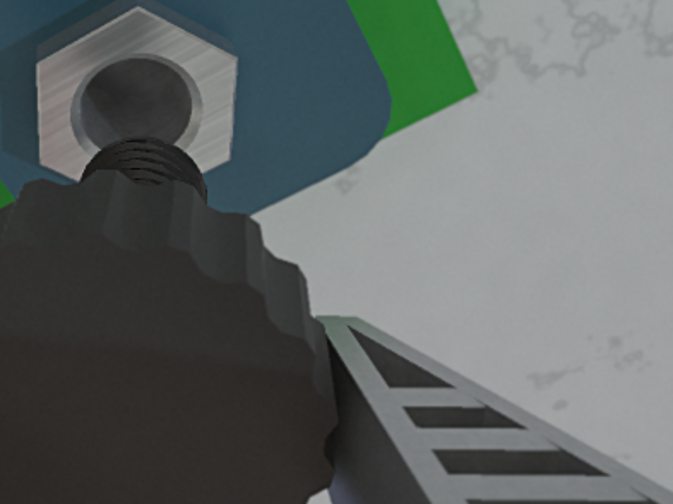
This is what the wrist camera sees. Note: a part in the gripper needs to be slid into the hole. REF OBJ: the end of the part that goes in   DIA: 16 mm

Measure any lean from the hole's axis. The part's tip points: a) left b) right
b
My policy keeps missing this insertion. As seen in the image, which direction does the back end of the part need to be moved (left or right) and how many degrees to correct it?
Right, 9 degrees
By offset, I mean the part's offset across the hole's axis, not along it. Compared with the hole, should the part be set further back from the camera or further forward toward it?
Further back
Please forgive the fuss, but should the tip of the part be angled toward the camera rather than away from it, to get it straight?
Yes
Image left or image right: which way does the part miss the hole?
Image left
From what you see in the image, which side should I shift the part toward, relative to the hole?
The right
